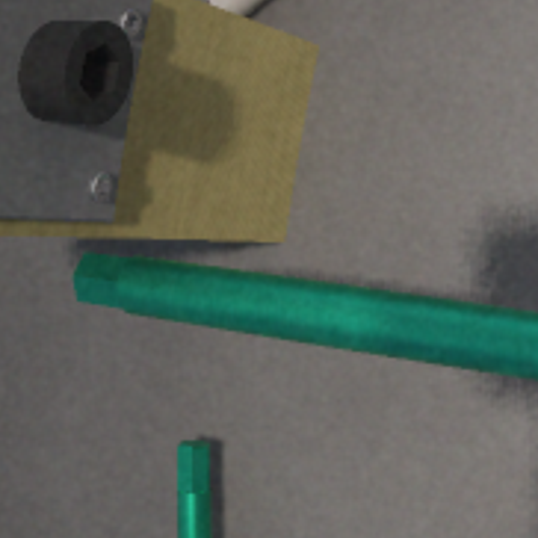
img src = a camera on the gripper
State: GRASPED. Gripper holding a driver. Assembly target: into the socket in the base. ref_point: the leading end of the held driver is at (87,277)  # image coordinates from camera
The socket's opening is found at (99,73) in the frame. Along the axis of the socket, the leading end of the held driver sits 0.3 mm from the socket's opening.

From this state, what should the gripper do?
Twist the driver 23 deg clockwise, as seen from its back end. Move the driver 28.6 mm toward the top of the picture and 3.9 mm to the near side. Then slide it straight in.
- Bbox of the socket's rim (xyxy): [80, 43, 118, 102]
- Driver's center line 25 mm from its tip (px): (213,297)
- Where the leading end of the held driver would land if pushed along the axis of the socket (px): (86,277)
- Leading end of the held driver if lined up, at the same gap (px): (101,73)
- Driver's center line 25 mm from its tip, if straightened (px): (210,301)
